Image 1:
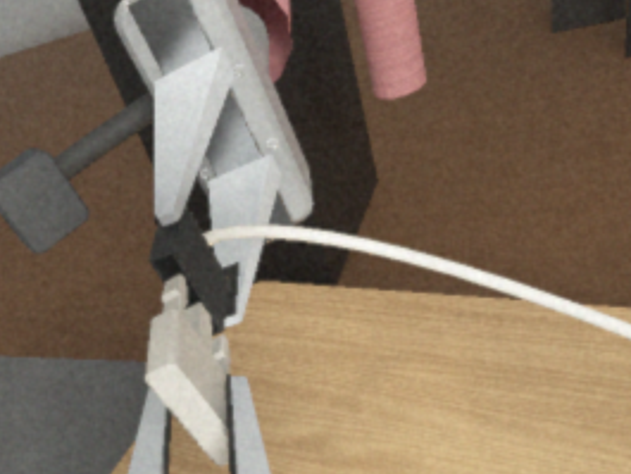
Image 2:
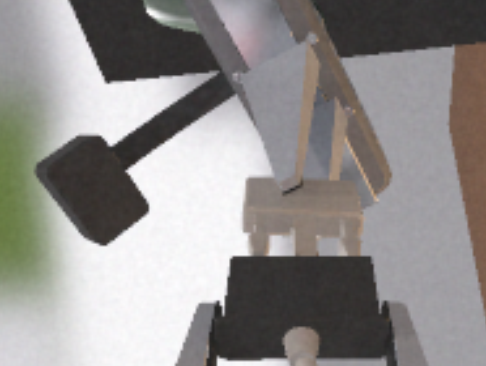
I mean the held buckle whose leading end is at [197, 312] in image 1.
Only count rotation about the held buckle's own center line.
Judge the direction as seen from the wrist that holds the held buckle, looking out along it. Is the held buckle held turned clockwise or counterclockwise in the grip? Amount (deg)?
31 degrees counterclockwise
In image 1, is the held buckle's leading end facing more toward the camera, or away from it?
Away
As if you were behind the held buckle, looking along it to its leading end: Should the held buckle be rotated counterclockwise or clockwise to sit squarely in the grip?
Clockwise
